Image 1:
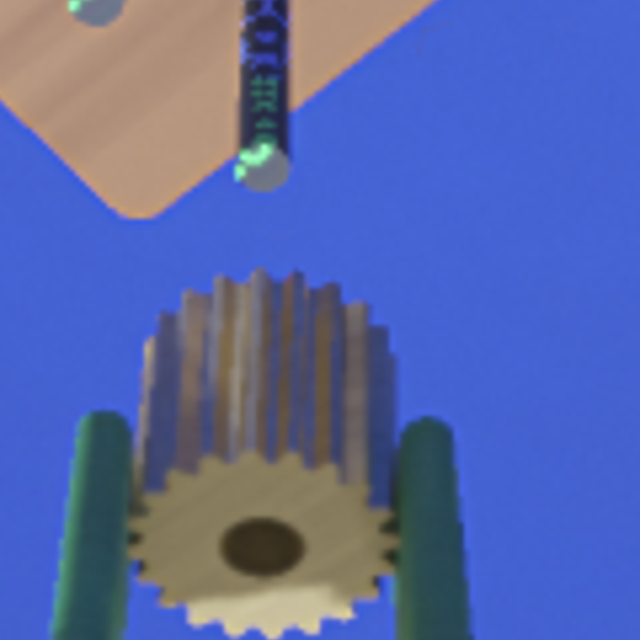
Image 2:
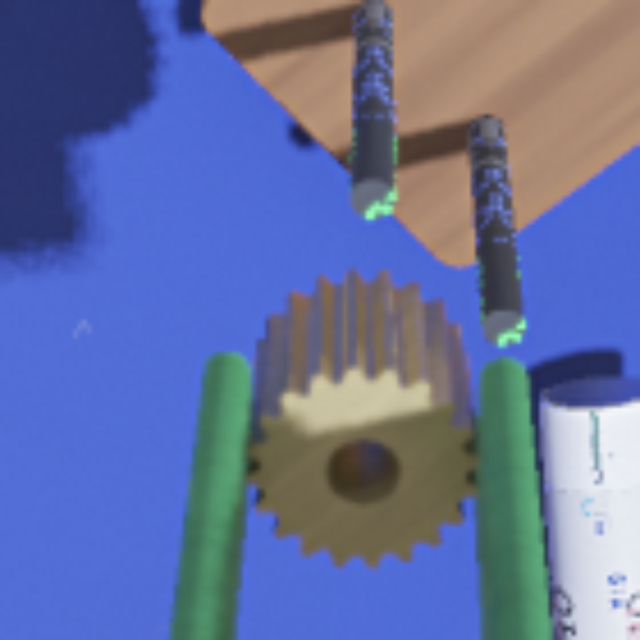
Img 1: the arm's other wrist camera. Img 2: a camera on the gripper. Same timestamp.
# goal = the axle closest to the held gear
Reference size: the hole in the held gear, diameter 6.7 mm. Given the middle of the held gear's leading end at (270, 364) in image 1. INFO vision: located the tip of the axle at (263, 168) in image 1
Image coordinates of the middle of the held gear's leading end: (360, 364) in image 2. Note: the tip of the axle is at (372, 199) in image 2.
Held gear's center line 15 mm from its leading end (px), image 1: (264, 492)
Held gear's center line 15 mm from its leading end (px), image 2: (362, 438)
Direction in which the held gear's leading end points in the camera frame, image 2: [0.01, -0.25, 0.97]
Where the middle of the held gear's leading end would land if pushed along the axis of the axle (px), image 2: (364, 196)
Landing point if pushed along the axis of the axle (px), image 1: (272, 173)
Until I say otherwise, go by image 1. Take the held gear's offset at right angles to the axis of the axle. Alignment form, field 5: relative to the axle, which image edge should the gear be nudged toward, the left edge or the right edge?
Left edge
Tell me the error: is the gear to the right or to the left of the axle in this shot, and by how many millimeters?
To the right, 1 millimeter
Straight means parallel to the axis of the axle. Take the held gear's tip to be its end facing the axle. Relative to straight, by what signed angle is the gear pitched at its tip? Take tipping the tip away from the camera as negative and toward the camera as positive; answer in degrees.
+8°
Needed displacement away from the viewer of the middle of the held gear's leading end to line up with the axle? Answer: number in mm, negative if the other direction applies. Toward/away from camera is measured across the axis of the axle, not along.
0
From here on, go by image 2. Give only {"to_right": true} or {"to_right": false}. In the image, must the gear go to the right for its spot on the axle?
{"to_right": true}
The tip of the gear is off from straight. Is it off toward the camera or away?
away
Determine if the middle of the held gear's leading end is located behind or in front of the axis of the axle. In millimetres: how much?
0 mm
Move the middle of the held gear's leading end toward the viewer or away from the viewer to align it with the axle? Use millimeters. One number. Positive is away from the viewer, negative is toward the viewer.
0
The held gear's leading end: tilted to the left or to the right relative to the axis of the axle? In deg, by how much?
1° left
